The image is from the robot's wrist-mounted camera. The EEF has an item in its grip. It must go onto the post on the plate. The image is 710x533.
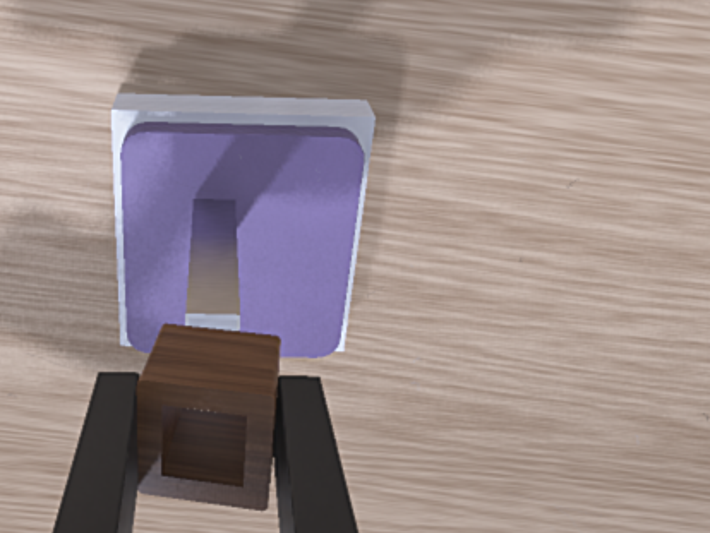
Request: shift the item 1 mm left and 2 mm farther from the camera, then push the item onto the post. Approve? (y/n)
No. Tilt the item's tail end 8.2 deg right and 9.5 deg farther from the camera, pivoting on its leading end. Then make that move, and push it straight on.
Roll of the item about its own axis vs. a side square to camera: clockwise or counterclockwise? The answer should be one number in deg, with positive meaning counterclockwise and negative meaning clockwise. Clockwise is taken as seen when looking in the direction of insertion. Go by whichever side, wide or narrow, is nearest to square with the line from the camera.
9.8
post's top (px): [212, 338]
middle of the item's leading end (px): [218, 380]
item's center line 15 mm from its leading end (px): [206, 433]
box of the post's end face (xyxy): [188, 318, 236, 357]
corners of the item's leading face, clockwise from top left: [161, 321], [281, 334], [274, 438], [160, 423]
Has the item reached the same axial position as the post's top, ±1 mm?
no
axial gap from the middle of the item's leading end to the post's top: 14 mm
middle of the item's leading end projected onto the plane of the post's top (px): [218, 332]
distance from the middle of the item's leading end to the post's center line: 2 mm
